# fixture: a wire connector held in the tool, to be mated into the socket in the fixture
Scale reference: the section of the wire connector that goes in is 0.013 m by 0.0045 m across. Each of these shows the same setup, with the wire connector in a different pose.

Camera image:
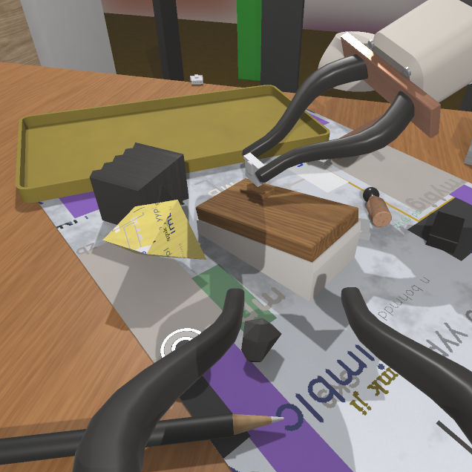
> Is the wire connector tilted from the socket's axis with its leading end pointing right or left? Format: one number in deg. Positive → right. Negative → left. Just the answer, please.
-6
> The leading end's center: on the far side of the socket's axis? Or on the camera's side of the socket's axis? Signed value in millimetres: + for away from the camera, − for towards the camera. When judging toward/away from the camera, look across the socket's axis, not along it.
5.8
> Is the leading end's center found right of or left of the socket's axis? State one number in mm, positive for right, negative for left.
-0.9
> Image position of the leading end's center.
(254, 180)

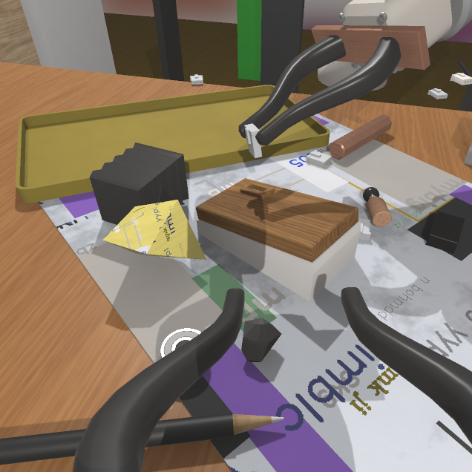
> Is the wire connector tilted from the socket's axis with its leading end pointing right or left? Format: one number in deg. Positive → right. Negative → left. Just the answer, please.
0
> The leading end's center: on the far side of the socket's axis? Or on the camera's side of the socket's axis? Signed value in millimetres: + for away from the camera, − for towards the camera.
0.2
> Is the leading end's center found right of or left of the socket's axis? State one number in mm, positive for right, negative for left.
2.2
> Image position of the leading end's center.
(255, 154)

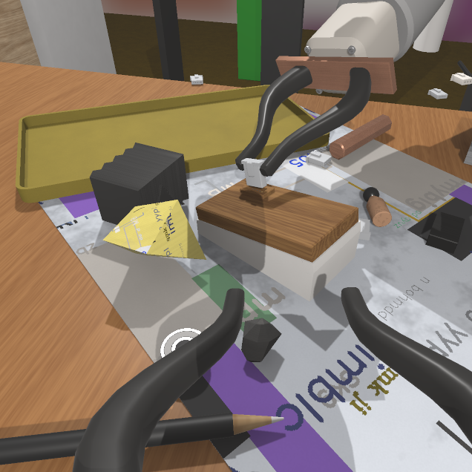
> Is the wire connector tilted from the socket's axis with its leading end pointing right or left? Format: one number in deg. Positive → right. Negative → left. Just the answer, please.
1
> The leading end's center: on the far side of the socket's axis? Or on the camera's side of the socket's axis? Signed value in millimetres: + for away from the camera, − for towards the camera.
-1.7
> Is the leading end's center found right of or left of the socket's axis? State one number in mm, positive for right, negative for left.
0.2
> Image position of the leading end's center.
(256, 185)

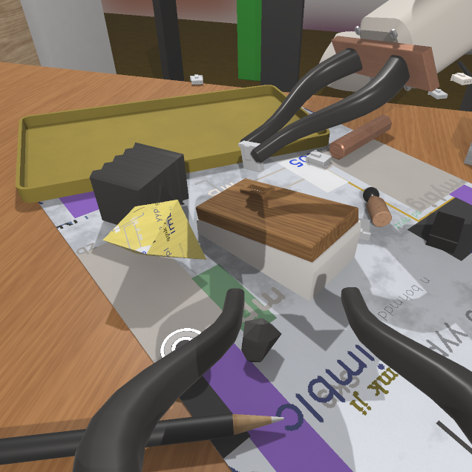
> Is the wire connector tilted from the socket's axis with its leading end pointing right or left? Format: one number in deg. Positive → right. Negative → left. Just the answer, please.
0
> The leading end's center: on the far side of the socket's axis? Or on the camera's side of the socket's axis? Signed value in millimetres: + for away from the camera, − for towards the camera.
-0.1
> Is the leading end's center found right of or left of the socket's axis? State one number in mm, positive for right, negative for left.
-0.1
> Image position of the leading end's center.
(253, 169)
